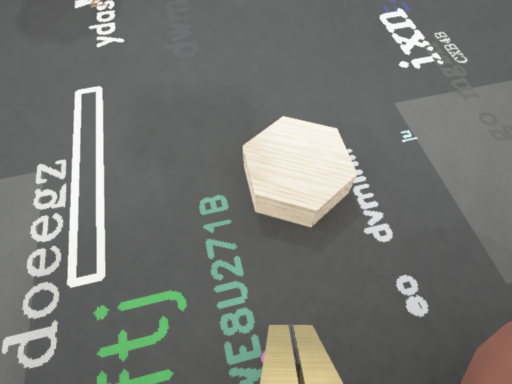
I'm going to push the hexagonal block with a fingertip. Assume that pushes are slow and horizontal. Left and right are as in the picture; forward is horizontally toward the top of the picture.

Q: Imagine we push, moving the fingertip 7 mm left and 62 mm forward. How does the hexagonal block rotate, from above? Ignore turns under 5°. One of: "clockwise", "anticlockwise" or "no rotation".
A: clockwise
